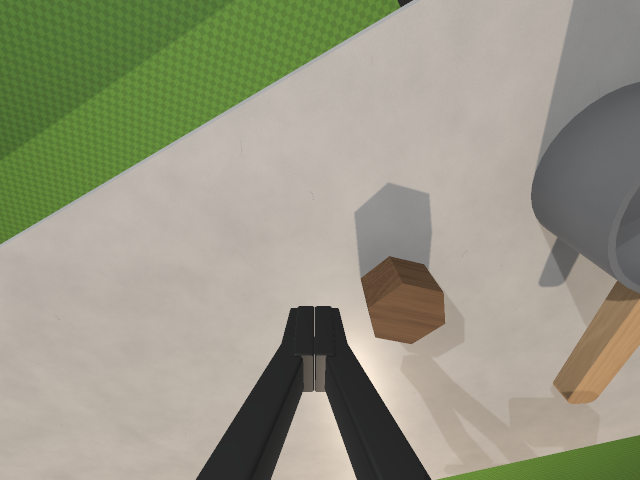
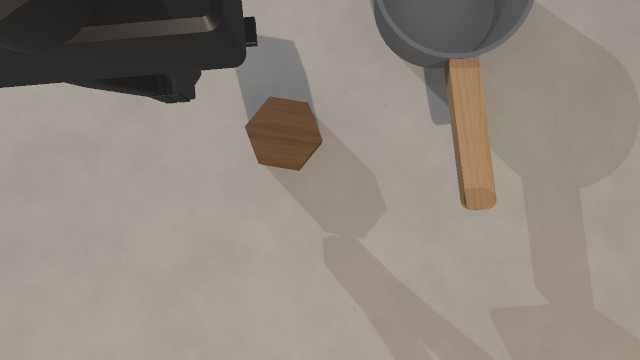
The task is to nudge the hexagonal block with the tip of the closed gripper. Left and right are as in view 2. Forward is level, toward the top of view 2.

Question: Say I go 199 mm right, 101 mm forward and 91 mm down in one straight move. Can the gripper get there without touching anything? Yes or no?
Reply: No
